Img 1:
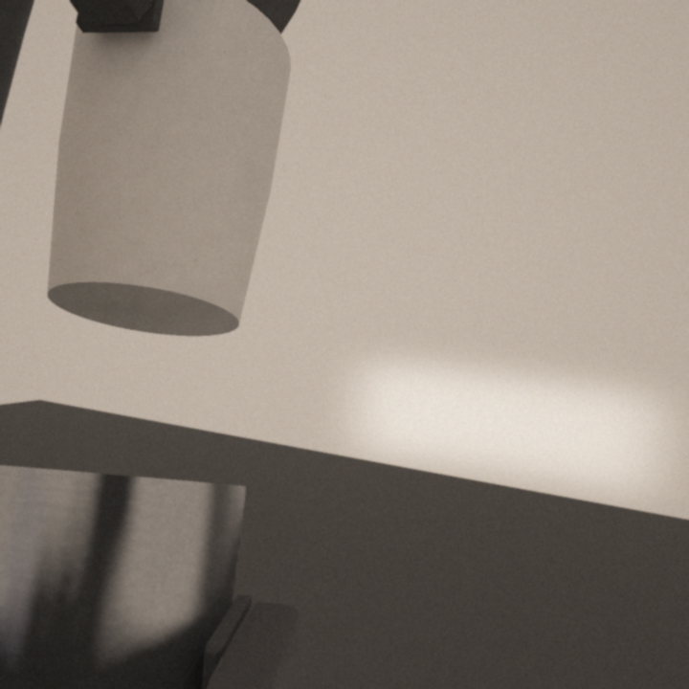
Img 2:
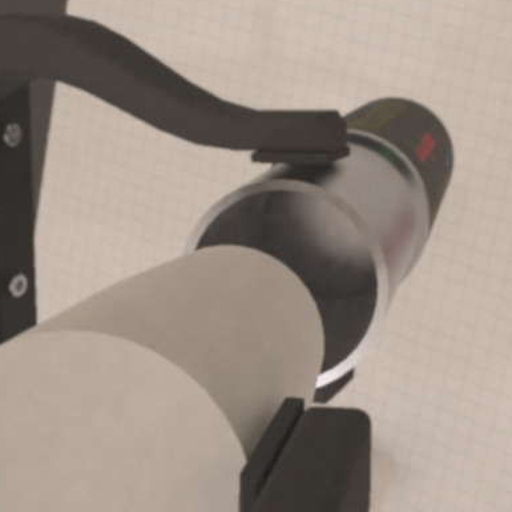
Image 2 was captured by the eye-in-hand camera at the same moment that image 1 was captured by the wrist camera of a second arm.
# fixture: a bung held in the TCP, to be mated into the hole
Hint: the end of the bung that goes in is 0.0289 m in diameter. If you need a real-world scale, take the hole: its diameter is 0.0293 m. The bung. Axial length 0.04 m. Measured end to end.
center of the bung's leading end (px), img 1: (146, 312)
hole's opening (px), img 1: (119, 475)
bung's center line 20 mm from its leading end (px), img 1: (168, 177)
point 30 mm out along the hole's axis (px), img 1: (154, 257)
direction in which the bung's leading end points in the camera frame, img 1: [-0.08, 0.97, -0.23]
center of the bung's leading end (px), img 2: (228, 341)
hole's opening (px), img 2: (282, 285)
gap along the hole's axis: 21.5 mm
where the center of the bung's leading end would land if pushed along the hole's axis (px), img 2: (273, 291)
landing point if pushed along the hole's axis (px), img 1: (121, 475)
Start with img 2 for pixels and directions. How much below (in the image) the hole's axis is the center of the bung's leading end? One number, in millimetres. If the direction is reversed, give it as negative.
0.8
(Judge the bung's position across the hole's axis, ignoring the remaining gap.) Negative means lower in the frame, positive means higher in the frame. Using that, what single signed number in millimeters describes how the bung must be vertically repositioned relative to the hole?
+0.8 mm
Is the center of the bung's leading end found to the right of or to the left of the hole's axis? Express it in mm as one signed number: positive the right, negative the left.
-1.4
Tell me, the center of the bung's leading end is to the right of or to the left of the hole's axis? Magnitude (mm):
1.4 mm left
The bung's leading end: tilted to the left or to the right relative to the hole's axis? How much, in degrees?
0 degrees
